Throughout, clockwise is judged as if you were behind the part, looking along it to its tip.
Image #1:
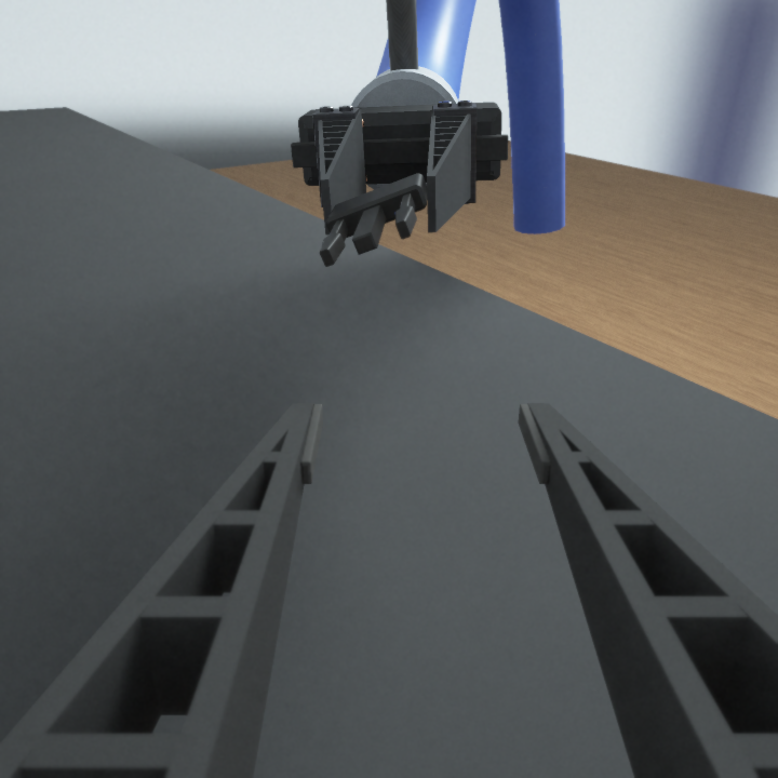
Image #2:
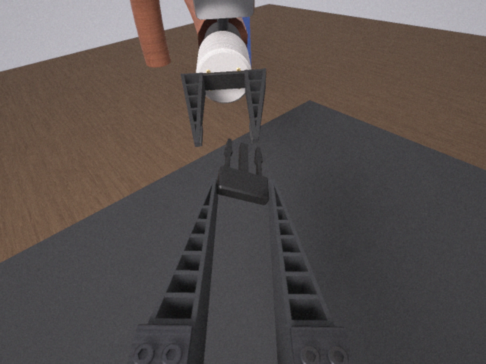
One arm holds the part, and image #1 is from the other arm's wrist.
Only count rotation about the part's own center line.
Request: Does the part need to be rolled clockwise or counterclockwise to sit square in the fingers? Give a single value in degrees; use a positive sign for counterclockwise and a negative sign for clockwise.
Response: 19
